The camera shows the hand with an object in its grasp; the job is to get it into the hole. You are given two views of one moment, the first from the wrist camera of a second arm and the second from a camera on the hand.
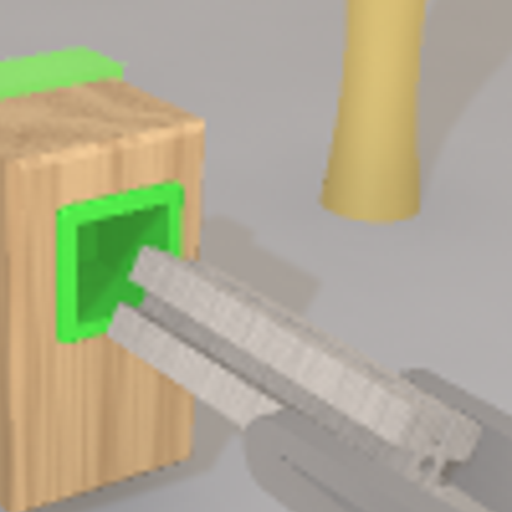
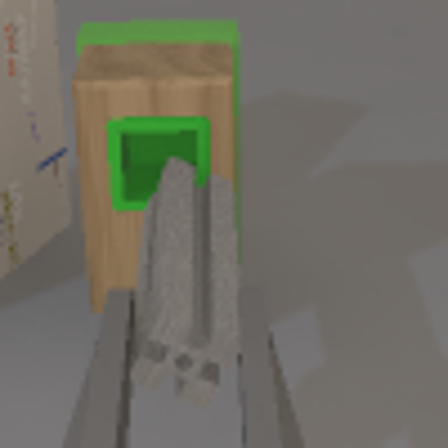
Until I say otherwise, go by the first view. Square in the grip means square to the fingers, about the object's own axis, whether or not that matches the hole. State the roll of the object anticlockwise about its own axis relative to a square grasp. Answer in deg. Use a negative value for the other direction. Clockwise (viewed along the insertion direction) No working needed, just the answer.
-26
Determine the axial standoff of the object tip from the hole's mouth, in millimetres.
1.5
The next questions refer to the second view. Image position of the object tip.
(188, 197)
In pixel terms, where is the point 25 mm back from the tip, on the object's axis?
(186, 254)
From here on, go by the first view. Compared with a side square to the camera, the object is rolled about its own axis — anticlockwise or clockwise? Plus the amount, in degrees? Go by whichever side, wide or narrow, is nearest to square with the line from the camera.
13 degrees anticlockwise
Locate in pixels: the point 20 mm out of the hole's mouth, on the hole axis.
(200, 311)
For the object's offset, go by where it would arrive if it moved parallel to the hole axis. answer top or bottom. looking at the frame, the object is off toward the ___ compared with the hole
bottom
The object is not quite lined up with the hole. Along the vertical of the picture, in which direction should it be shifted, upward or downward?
Upward
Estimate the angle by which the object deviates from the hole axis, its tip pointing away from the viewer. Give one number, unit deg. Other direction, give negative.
0
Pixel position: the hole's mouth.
(122, 264)
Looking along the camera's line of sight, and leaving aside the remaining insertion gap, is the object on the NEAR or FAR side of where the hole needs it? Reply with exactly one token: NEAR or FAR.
FAR
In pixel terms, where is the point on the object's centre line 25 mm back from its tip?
(259, 361)
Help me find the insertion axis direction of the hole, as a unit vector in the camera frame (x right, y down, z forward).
[-0.58, -0.49, 0.65]
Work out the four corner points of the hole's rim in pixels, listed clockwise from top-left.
(76, 224), (169, 202), (166, 301), (76, 326)
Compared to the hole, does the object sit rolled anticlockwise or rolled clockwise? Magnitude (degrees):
26 degrees clockwise
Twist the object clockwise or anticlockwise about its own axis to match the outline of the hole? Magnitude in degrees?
26 degrees anticlockwise
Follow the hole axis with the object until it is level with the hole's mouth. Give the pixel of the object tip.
(154, 296)
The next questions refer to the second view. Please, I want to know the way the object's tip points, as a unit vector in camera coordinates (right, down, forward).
[-0.06, -0.51, 0.86]
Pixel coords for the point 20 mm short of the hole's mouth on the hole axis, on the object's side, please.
(155, 208)
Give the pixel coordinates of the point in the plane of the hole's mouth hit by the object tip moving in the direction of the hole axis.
(188, 194)
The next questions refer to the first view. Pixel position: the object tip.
(160, 299)
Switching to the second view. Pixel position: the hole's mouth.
(159, 166)
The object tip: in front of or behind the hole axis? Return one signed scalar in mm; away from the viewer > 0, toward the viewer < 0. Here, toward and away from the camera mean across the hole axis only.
6.4
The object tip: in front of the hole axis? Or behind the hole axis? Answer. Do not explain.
Behind
